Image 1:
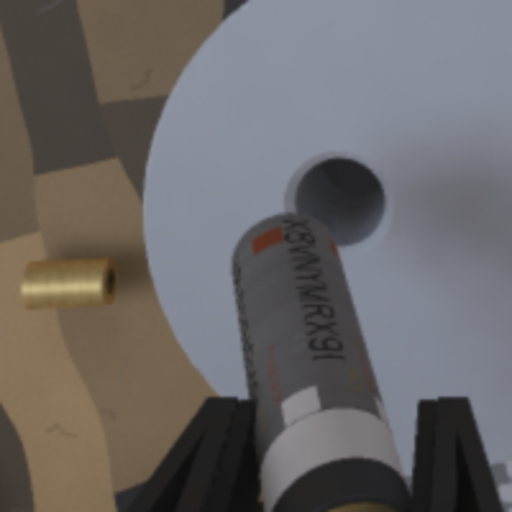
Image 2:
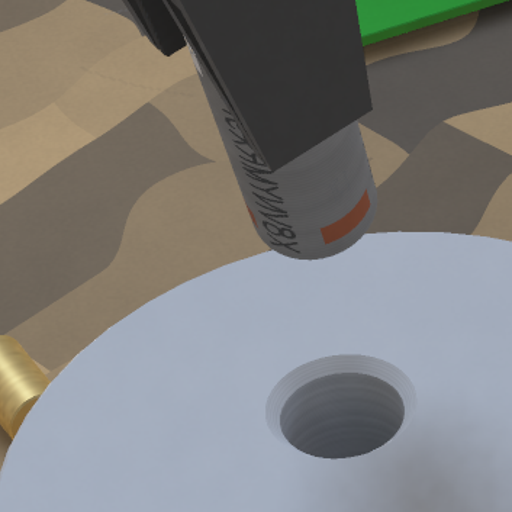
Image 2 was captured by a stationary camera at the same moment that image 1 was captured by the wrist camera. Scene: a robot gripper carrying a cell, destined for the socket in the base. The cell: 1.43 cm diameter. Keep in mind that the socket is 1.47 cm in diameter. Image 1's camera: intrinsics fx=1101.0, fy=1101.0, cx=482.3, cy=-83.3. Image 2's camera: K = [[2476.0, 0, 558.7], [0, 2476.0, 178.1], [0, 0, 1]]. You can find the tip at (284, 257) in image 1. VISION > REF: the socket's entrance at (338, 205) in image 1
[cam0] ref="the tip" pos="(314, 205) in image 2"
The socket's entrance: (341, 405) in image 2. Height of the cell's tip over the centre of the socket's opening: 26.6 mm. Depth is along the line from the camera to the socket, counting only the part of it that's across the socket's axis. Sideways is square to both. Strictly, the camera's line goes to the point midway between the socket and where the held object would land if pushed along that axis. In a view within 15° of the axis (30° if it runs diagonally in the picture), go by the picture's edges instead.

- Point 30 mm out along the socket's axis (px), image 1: (309, 279)
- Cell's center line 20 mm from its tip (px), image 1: (304, 353)
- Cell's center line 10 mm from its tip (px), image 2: (300, 160)
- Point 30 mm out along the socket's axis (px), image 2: (315, 205)
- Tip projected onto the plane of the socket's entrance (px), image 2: (336, 381)
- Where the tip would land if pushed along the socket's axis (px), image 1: (314, 195)

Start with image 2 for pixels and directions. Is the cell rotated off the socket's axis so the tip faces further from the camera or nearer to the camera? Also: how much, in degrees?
21° further

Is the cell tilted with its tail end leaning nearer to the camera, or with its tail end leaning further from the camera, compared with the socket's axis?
Nearer

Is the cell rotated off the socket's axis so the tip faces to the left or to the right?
Right

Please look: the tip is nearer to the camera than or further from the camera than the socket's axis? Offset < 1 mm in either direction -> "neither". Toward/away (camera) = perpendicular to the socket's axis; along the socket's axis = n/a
Further

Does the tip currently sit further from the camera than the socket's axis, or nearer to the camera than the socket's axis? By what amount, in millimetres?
4 mm further
